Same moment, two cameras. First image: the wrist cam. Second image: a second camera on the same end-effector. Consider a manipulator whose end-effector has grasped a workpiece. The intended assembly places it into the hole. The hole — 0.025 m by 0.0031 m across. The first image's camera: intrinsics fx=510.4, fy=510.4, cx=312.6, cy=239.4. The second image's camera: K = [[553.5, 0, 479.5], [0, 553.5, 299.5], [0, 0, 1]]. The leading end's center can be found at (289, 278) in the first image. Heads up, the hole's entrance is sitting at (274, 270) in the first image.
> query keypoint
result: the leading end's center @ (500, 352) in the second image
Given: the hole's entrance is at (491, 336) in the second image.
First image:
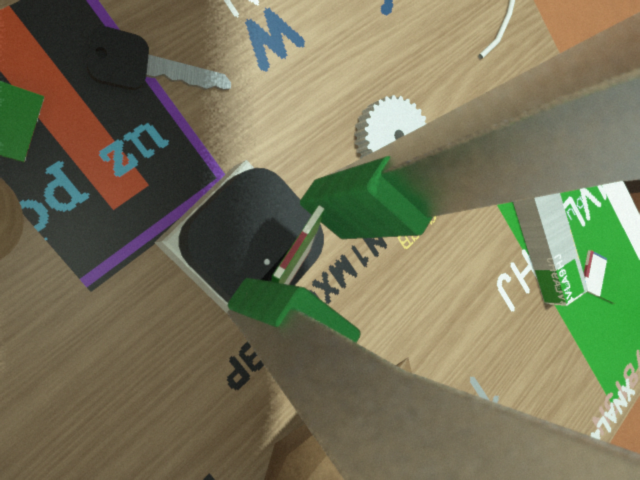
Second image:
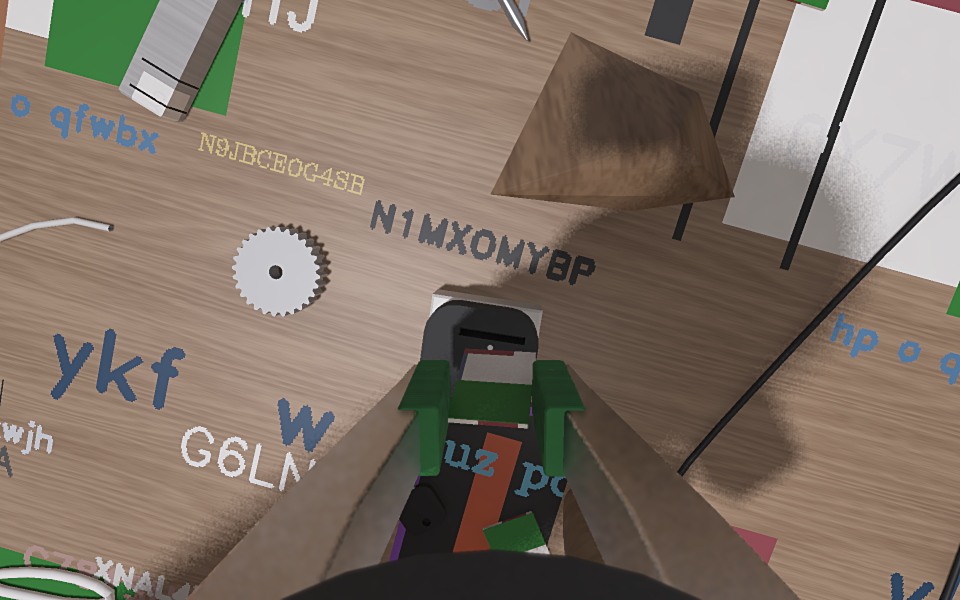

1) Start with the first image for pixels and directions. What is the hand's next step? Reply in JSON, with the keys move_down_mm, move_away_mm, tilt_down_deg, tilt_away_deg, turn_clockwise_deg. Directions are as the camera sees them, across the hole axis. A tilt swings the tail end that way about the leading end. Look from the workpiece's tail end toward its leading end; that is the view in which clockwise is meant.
{"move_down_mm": -2.3, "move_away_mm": 3.1, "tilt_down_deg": 19, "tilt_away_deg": 20, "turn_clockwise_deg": 8}
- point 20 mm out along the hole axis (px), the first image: (298, 271)
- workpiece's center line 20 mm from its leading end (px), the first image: (295, 256)
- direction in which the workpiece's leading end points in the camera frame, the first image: [-0.13, 0.38, 0.92]
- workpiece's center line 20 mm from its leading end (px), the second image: (492, 394)
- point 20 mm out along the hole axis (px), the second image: (489, 348)
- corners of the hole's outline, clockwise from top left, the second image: (459, 327), (525, 337), (524, 345), (458, 335)
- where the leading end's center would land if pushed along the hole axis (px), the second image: (501, 339)
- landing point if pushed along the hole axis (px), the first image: (266, 276)
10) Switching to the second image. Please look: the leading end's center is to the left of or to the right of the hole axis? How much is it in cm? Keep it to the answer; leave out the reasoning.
0.36 cm right
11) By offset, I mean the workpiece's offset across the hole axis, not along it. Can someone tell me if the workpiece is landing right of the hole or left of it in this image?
It's landing right of it.
